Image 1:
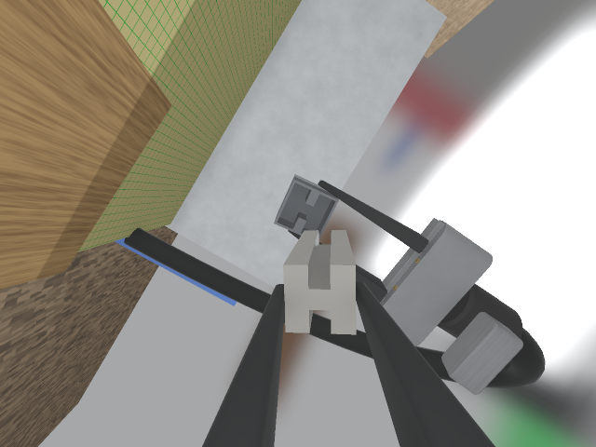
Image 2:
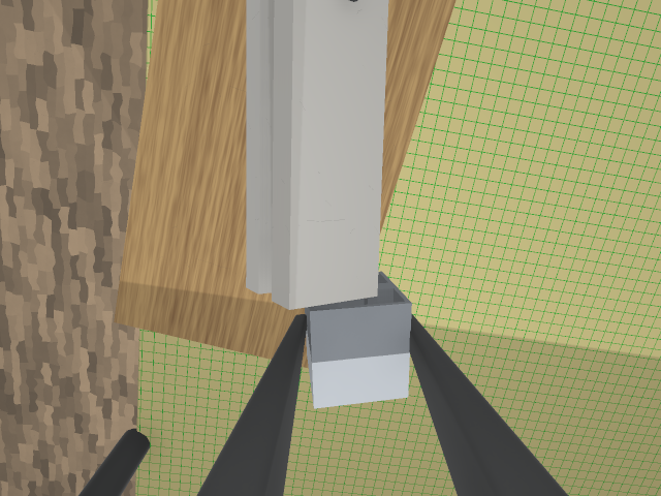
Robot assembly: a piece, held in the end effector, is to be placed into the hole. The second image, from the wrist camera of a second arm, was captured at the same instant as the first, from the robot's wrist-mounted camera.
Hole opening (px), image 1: [306, 212]
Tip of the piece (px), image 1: [325, 250]
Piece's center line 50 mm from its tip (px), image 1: [323, 265]
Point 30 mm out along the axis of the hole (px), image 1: [306, 220]
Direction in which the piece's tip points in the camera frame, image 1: [0.12, -0.13, 0.98]
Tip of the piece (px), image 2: [309, 291]
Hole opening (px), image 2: [351, 288]
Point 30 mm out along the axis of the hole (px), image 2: [350, 226]
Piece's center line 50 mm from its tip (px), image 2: [311, 157]
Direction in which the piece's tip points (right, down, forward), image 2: [-0.02, 1.00, 0.09]
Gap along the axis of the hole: 11 mm
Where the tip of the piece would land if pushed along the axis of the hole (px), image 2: [310, 319]
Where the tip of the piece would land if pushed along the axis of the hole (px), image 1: [324, 246]
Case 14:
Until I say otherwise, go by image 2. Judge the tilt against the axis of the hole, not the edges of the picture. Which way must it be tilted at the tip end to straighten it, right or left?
right
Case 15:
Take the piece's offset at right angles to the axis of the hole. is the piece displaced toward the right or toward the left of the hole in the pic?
toward the left
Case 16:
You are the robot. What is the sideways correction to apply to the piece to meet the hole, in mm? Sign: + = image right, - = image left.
+18 mm
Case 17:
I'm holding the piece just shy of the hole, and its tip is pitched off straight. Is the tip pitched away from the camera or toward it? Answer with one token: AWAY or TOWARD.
TOWARD
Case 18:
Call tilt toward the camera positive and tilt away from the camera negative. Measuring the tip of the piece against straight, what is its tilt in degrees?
+9°
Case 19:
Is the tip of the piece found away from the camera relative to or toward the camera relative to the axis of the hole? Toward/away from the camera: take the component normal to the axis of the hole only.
Toward
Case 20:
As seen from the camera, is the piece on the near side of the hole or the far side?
near
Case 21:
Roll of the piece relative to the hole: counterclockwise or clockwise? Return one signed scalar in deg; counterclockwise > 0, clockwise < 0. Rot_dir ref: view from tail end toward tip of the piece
27
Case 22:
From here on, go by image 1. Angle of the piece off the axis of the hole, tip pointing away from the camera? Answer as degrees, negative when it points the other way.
8
